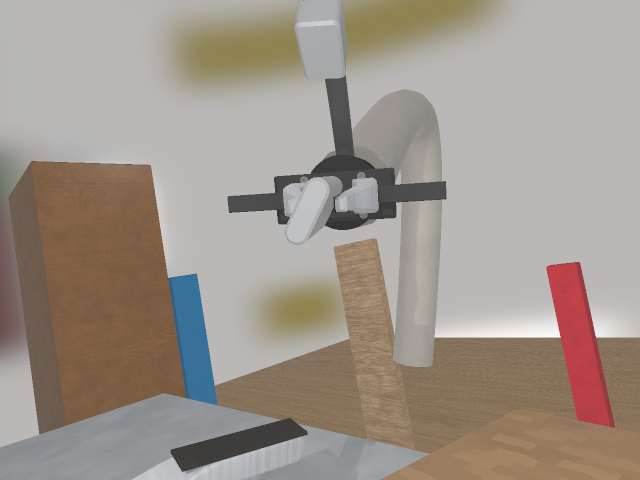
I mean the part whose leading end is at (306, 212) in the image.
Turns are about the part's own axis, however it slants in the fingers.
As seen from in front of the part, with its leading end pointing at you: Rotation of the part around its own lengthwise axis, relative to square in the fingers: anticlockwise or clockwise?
clockwise

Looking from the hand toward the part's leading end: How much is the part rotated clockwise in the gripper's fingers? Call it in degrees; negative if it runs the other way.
-30

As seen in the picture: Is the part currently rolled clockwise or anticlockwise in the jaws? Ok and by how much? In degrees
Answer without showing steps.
30° clockwise

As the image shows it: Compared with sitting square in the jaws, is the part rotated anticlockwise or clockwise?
clockwise
